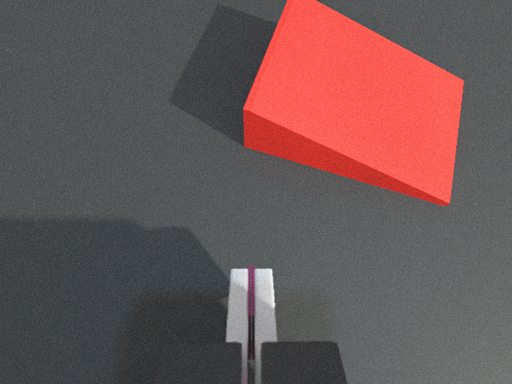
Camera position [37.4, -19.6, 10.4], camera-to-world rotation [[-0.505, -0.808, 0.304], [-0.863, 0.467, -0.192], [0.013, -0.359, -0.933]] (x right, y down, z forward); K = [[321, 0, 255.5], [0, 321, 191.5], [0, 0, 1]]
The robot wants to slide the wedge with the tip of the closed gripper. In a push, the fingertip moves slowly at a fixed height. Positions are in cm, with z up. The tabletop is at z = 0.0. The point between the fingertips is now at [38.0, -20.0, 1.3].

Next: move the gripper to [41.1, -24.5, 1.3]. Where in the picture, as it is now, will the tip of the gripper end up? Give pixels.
[321, 129]

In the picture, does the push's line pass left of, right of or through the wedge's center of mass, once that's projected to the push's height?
Through it

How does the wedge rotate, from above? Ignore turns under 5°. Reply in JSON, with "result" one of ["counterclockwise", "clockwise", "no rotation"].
{"result": "no rotation"}

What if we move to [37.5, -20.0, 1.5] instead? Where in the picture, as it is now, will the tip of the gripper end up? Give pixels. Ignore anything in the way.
[261, 305]

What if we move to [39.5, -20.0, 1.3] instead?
[224, 240]

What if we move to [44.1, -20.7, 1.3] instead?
[180, 112]
